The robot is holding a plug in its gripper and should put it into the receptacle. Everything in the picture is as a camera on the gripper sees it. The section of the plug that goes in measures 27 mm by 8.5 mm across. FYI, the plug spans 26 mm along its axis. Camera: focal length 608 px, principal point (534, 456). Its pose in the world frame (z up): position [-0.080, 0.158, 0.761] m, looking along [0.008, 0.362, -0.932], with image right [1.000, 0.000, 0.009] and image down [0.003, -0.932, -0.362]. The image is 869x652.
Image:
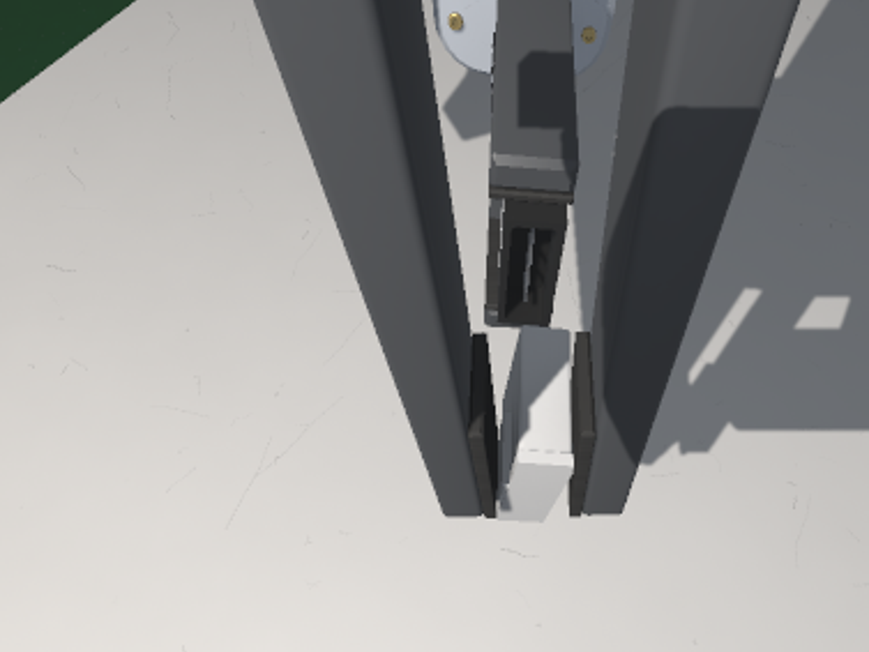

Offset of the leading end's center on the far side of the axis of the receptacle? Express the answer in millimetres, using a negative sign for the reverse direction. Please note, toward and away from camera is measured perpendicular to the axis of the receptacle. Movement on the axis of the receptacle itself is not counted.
-5.6
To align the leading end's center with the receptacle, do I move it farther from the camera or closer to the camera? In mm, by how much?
farther, 5.6 mm
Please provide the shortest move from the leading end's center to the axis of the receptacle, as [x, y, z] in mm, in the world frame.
[-0.9, -0.6, -5.6]
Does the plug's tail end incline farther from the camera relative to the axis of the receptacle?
yes
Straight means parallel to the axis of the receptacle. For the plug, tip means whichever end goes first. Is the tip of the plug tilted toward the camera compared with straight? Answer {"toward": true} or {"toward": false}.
{"toward": true}
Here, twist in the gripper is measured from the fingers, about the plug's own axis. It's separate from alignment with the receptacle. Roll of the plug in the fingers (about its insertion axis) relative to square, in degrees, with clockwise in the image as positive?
10°
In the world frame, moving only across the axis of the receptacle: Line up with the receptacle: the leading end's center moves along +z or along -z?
-z
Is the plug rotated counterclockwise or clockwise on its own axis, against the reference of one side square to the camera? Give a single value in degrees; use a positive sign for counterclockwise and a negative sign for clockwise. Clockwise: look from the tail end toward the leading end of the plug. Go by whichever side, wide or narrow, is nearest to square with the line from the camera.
-9
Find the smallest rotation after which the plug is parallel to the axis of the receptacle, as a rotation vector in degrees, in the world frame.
[-3, 0, 0]
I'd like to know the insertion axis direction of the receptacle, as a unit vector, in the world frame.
[0.00, 1.00, -0.10]
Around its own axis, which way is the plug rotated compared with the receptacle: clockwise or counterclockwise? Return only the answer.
clockwise
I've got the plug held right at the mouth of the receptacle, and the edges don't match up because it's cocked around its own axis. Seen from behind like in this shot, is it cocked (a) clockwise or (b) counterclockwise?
a
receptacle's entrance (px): (528, 278)
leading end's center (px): (533, 368)
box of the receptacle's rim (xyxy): [504, 226, 558, 321]
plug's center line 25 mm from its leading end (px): (532, 493)
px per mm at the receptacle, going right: 4.6
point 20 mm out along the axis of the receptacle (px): (528, 353)
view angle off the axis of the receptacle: 47°
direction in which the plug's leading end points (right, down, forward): [0.01, -0.92, 0.40]
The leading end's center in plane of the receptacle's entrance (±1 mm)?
no
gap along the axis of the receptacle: 27.5 mm
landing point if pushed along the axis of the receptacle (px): (533, 259)
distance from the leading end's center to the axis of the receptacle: 5.7 mm
